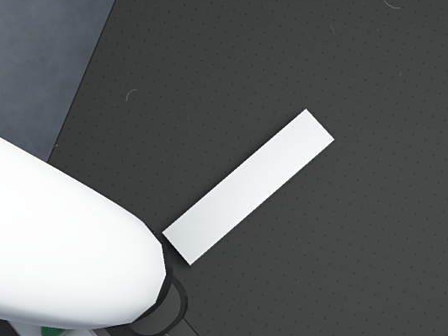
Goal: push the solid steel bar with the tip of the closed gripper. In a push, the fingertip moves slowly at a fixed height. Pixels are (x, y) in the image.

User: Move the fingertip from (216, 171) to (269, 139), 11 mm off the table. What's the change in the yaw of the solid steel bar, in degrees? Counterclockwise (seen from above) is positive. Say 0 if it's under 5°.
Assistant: 0
